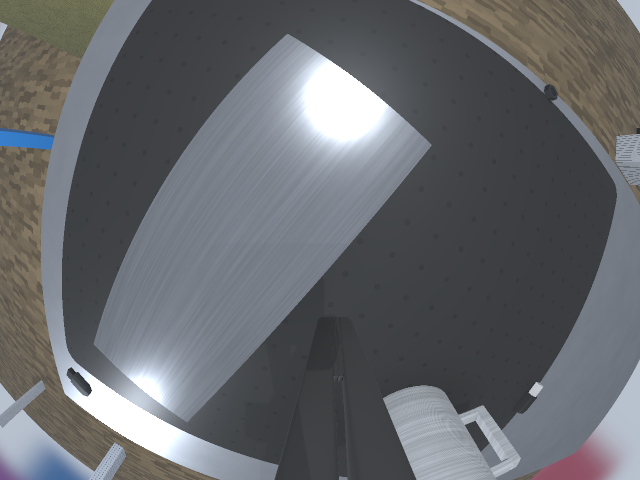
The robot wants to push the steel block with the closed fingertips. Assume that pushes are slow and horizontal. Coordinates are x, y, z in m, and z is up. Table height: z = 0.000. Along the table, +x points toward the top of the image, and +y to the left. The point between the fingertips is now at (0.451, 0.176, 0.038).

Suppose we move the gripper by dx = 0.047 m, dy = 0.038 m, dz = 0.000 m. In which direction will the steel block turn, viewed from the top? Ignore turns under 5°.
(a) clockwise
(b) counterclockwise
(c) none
b

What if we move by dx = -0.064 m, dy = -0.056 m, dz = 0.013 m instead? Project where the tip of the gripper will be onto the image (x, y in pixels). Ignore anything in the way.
(423, 411)

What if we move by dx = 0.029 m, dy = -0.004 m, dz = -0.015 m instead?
(341, 257)

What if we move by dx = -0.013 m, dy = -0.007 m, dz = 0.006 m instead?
(348, 346)
